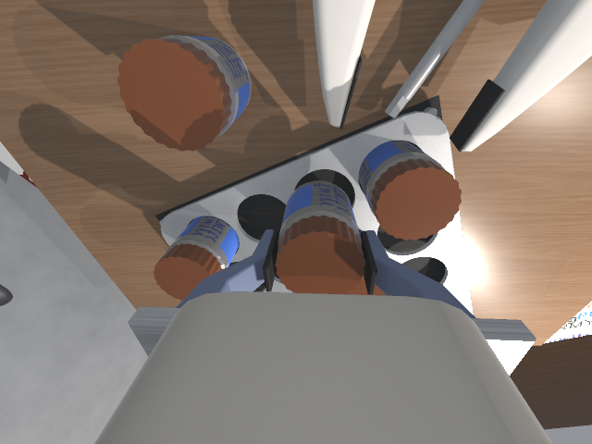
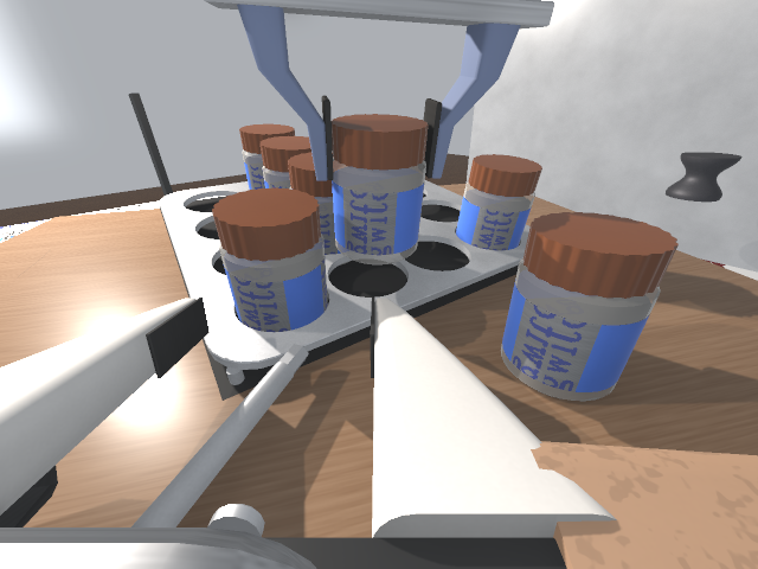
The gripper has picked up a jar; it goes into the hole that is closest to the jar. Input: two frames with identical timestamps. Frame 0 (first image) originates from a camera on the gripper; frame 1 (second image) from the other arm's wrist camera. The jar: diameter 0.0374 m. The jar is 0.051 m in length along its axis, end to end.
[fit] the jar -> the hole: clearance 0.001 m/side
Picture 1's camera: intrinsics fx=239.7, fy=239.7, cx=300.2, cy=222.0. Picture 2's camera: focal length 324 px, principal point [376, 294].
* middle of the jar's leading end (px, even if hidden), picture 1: [318, 210]
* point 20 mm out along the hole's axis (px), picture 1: [324, 214]
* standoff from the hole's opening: 15 mm
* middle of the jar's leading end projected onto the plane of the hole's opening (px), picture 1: [318, 199]
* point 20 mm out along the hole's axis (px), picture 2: [369, 235]
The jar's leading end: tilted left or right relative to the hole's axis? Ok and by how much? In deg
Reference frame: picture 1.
1.1 degrees left
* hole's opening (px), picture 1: [323, 199]
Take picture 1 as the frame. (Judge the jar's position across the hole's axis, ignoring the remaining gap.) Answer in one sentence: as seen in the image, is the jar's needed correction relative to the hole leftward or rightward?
Its needed correction is rightward.
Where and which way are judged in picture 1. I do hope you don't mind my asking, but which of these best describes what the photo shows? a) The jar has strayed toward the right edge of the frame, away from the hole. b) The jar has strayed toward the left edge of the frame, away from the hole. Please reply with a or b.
b
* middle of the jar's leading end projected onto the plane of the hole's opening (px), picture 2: [375, 272]
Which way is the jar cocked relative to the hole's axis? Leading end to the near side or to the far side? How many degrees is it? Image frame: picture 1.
0.2 degrees to the far side
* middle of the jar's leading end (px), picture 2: [376, 245]
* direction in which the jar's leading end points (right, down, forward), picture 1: [0.05, -0.50, 0.86]
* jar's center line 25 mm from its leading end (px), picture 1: [318, 233]
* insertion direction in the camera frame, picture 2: [-0.04, 0.80, 0.60]
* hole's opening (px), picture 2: [368, 273]
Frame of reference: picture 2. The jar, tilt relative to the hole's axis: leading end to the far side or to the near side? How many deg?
0.5 degrees to the far side
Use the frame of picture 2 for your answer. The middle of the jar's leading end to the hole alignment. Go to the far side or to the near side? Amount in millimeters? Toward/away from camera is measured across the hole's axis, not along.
1 mm to the near side
